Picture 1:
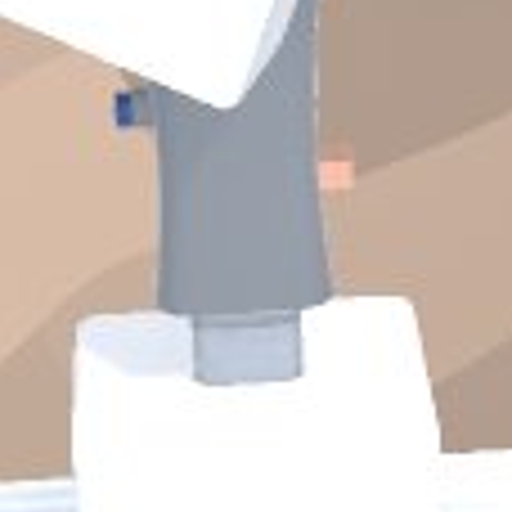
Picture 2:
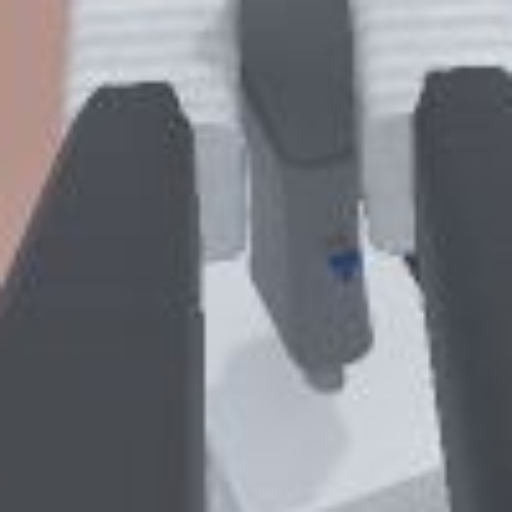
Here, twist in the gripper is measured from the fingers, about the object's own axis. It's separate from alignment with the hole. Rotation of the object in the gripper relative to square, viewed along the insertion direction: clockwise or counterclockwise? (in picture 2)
Counterclockwise
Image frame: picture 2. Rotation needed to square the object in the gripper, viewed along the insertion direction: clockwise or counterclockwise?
Clockwise
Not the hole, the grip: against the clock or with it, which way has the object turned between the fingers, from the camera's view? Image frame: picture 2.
against
